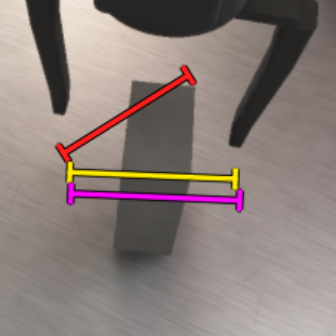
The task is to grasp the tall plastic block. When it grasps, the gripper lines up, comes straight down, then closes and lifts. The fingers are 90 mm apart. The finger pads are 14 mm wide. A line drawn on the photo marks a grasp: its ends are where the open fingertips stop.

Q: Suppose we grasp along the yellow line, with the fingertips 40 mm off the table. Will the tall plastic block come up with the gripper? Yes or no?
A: Yes
